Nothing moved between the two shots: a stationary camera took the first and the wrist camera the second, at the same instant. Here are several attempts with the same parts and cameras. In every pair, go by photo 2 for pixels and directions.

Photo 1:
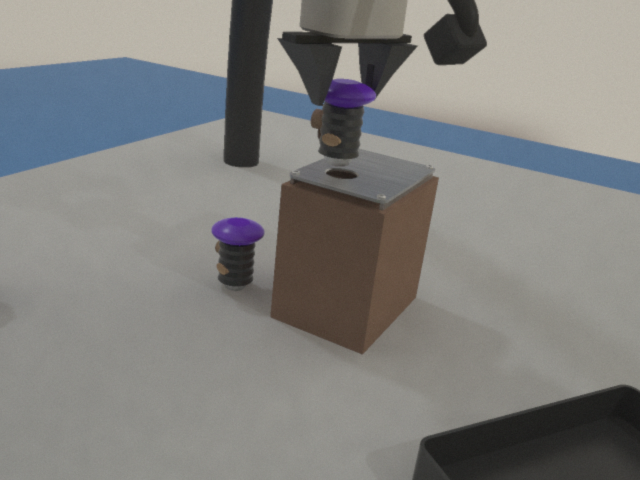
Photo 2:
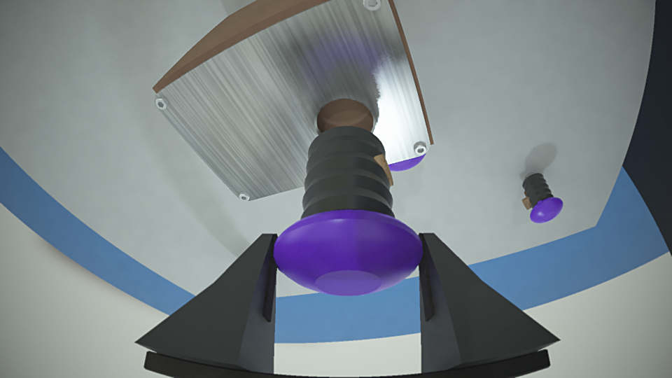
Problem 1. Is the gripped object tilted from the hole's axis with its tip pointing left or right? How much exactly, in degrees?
1° left

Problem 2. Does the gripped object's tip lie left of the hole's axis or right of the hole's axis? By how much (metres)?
0.0008 m right

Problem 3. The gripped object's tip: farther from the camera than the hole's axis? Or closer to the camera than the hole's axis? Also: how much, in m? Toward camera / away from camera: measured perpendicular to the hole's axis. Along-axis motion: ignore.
0.0059 m farther
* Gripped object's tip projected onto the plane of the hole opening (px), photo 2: x=346, y=134

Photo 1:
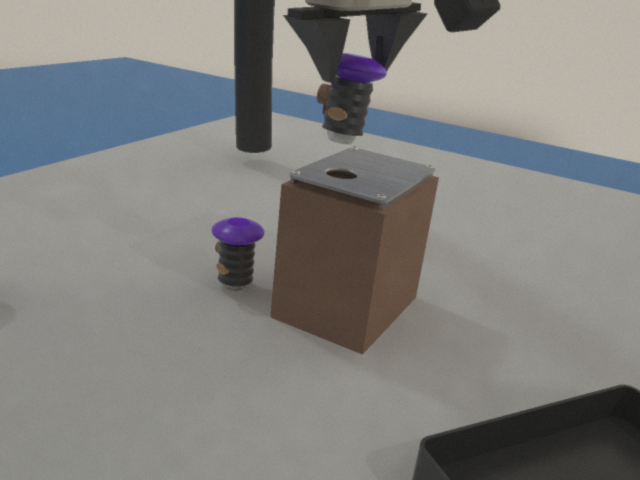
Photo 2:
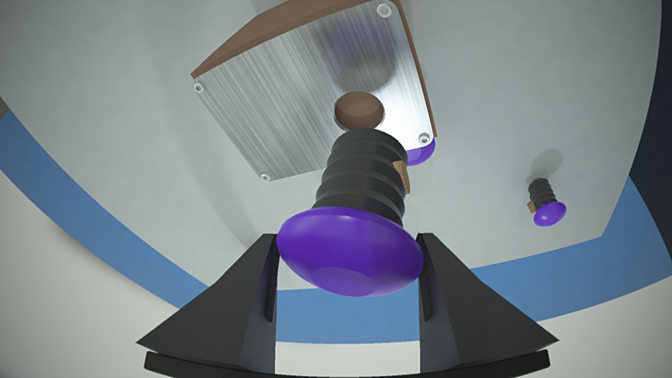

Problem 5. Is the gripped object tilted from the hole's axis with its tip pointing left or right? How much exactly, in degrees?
6° right

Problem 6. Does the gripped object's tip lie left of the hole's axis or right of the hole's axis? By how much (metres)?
0.0069 m right

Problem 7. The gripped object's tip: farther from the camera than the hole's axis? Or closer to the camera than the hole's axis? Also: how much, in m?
0.0010 m closer
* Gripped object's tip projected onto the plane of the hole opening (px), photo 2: x=372, y=113

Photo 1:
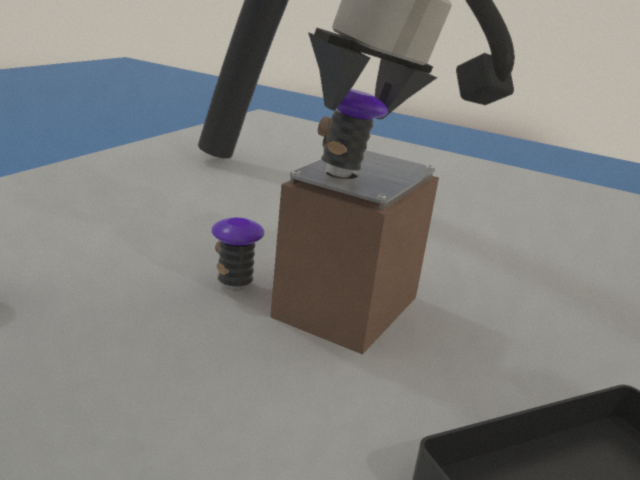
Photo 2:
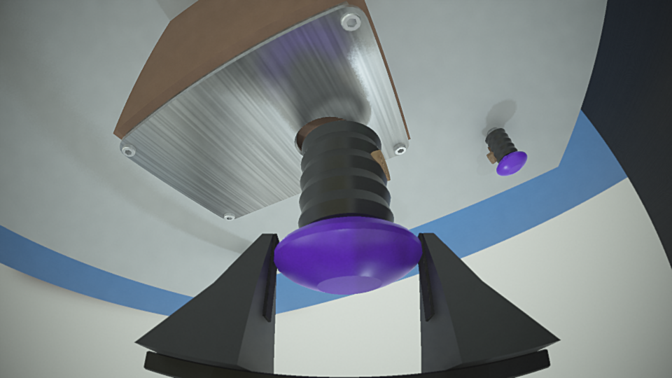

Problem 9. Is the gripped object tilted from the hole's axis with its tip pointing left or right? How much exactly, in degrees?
8° right

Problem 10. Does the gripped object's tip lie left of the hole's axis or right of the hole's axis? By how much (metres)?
0.0069 m right

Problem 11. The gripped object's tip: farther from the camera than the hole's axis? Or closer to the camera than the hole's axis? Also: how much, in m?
0.0018 m closer
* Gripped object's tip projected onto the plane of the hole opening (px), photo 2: x=340, y=133
